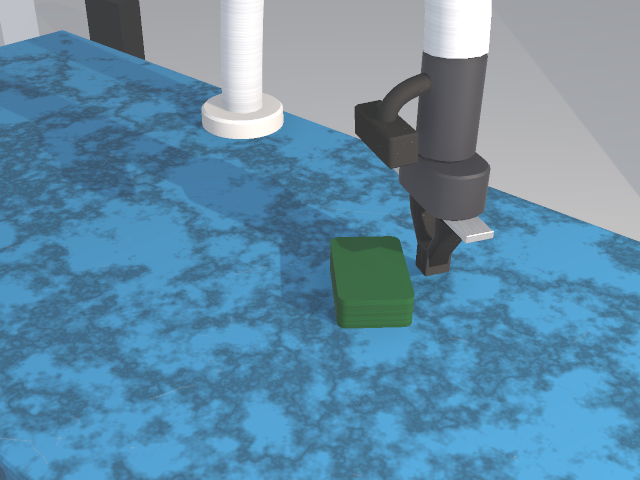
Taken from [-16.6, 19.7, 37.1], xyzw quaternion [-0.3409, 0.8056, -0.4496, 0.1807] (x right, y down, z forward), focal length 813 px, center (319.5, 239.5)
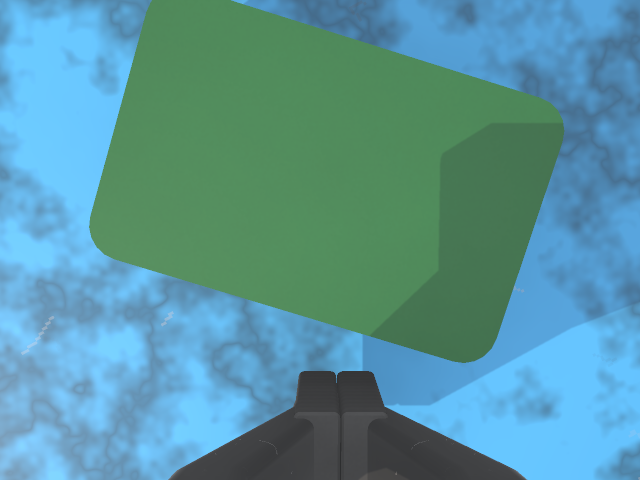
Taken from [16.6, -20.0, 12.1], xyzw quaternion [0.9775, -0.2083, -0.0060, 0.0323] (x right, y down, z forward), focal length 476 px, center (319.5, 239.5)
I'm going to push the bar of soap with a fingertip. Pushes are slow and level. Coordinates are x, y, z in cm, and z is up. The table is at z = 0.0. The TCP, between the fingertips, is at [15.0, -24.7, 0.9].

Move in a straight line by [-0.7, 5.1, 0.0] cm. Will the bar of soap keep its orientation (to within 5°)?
No
